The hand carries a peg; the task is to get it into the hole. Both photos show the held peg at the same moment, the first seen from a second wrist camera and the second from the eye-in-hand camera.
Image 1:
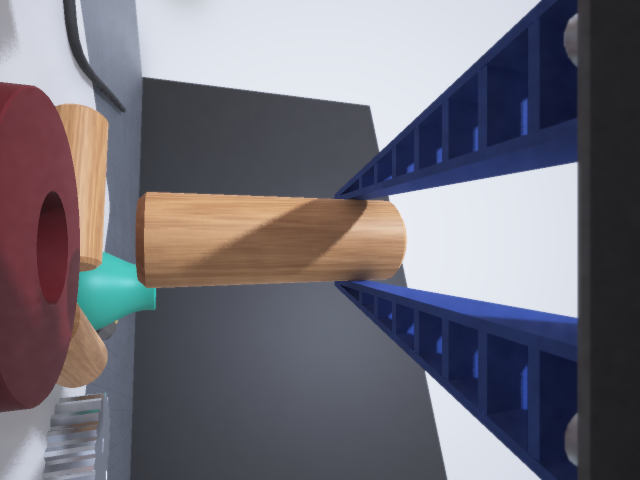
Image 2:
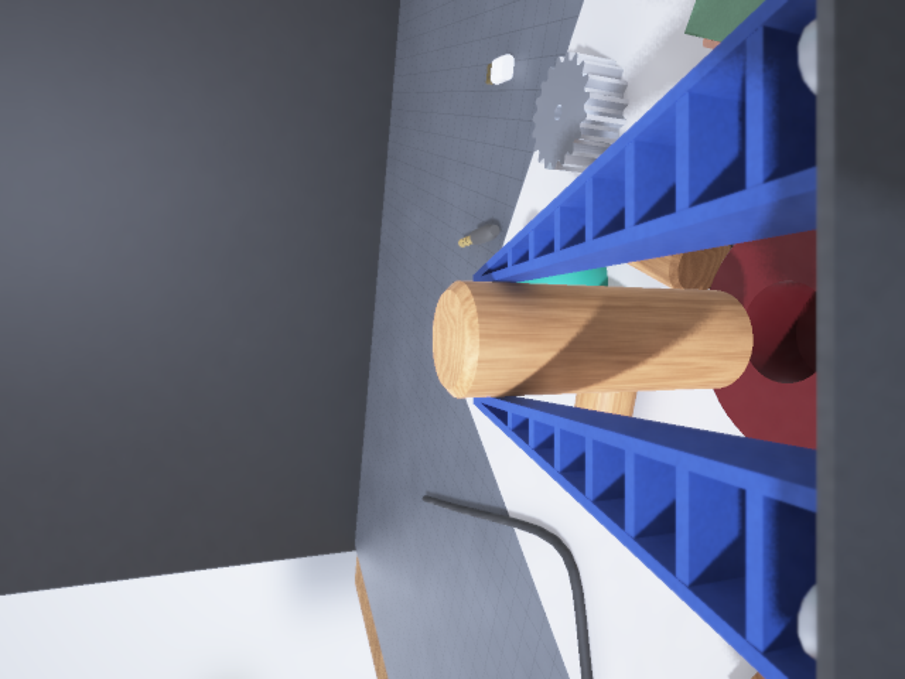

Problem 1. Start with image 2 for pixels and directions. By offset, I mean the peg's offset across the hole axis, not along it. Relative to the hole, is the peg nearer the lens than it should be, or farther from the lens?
Farther
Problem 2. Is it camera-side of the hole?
No.
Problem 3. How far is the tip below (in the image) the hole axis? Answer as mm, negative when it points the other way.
1.9
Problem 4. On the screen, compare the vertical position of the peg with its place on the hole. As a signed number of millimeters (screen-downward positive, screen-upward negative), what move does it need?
-1.9 mm
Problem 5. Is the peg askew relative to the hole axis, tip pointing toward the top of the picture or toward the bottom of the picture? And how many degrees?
0°
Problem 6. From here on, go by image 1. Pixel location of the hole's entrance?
(54, 248)
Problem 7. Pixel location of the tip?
(138, 240)
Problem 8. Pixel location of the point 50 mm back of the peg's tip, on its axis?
(320, 240)
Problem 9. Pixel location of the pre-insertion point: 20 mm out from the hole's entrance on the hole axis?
(147, 247)
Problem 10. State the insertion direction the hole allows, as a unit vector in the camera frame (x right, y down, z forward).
[-0.94, 0.00, -0.34]
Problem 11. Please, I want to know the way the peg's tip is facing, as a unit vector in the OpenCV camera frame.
[-0.94, 0.00, -0.34]
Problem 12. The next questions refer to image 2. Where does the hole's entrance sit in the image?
(784, 332)
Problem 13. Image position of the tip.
(718, 339)
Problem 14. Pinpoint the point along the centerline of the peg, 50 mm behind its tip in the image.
(545, 339)
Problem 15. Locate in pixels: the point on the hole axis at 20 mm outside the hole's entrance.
(724, 331)
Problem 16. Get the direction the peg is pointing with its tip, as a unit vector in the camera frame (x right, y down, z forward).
[0.94, 0.00, 0.34]
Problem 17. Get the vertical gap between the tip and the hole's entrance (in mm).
17.8 mm
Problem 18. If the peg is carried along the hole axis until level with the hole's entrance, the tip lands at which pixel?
(770, 339)
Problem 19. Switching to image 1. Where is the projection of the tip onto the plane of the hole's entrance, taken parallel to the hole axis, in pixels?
(59, 240)
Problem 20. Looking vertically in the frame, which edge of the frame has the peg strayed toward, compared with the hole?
The top edge
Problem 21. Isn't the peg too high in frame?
Yes
